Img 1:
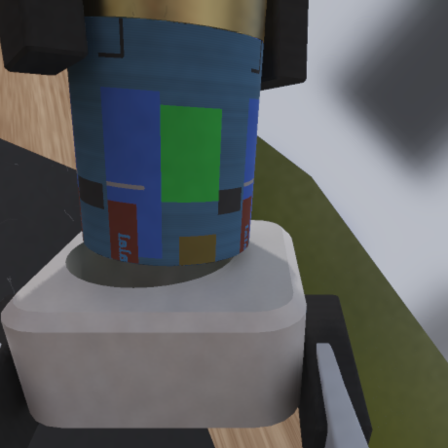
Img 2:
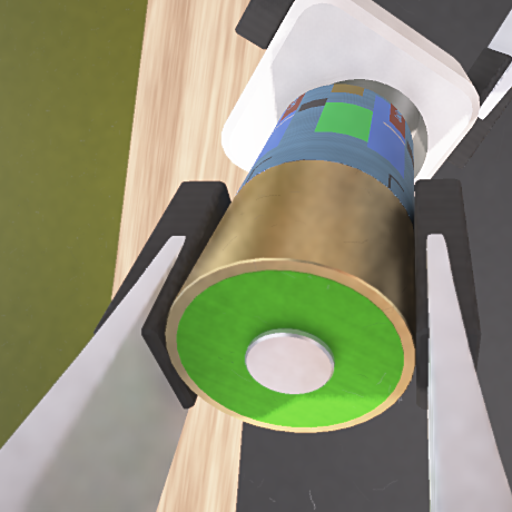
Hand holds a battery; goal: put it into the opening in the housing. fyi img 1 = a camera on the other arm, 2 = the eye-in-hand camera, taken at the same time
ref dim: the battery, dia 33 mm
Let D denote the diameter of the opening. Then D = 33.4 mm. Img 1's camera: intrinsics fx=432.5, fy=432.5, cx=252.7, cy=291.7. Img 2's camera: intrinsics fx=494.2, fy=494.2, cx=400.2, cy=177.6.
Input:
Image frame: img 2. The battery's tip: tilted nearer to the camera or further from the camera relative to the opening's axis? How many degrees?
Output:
1 degree nearer
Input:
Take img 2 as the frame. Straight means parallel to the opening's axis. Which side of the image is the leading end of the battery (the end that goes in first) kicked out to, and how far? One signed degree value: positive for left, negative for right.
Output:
-5°
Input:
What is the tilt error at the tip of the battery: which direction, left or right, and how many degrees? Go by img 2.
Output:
Right, 5°
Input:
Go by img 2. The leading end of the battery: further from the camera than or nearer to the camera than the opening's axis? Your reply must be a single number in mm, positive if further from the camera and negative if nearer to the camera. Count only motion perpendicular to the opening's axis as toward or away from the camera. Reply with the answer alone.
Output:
0
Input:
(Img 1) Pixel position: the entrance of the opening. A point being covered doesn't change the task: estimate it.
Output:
(153, 250)
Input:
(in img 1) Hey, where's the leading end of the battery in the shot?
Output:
(168, 238)
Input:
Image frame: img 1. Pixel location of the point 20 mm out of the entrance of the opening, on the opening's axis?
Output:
(141, 148)
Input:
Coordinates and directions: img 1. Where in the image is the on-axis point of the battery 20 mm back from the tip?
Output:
(168, 135)
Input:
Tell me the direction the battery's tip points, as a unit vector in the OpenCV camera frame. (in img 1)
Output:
[-0.07, 0.91, 0.41]
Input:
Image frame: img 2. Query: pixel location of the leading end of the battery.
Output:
(344, 149)
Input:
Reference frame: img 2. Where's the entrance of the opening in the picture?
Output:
(359, 145)
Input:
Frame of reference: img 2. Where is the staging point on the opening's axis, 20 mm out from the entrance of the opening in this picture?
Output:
(360, 187)
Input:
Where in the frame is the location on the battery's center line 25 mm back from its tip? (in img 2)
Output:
(329, 207)
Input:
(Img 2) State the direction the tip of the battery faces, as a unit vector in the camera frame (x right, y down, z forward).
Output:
[0.02, -0.50, 0.87]
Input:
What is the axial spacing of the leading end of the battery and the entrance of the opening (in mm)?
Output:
2
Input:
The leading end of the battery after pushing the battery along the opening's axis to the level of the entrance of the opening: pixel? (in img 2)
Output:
(344, 146)
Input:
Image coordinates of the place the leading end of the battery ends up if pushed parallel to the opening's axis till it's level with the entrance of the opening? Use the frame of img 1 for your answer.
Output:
(169, 246)
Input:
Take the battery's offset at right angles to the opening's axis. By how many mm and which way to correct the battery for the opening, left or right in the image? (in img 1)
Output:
3 mm left
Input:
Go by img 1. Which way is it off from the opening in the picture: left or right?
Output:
Right
